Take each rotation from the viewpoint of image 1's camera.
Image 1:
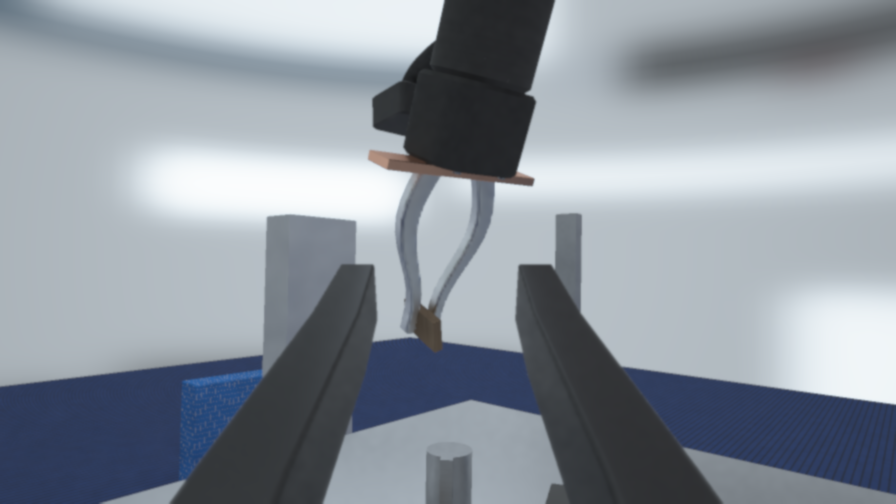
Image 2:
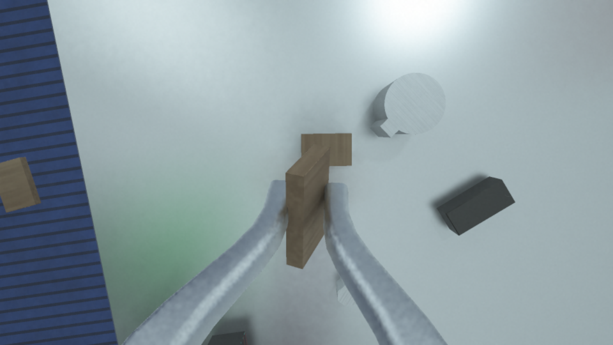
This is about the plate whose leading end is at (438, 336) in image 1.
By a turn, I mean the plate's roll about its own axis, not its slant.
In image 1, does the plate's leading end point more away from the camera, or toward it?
Toward
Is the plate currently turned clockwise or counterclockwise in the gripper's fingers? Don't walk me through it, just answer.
Counterclockwise
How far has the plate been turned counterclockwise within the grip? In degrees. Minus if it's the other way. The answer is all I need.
19
